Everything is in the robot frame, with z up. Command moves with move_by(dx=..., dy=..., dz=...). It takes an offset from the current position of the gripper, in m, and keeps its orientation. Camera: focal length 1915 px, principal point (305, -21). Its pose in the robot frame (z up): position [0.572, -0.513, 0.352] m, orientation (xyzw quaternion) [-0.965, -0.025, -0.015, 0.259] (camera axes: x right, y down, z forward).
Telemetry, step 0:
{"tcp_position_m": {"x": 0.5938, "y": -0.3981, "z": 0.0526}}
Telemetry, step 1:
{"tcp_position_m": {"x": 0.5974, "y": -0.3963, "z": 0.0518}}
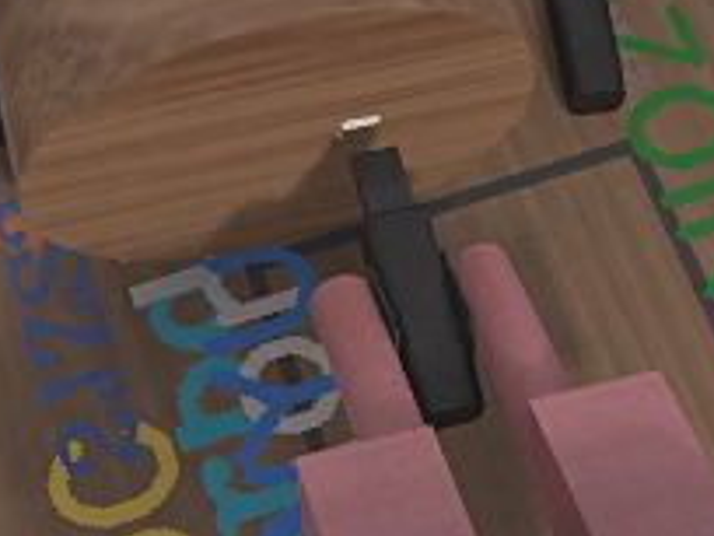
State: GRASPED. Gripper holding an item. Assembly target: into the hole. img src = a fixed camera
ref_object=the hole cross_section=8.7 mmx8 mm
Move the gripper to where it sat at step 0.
move_by(dx=-0.0036, dy=-0.0018, dz=0.0008)
